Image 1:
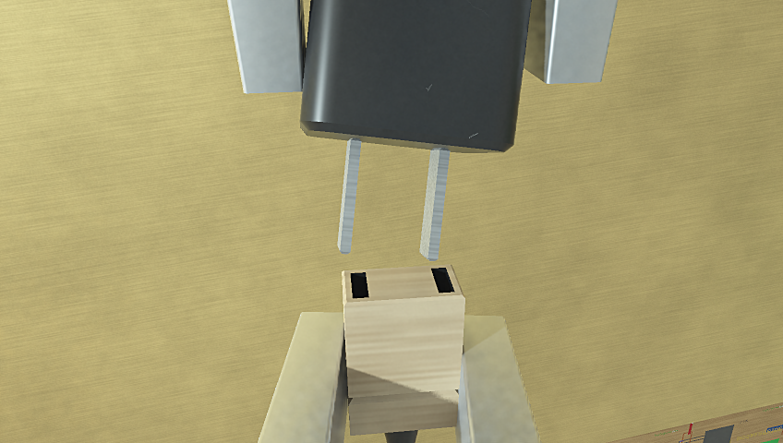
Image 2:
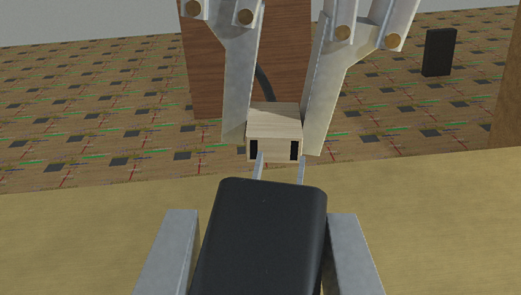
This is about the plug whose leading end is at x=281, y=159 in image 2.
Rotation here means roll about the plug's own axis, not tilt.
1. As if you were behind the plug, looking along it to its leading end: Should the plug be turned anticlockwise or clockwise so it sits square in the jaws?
Clockwise
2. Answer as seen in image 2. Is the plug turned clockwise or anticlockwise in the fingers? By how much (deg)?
Anticlockwise, 3°
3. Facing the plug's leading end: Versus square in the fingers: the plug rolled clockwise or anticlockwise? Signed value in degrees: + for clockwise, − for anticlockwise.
3
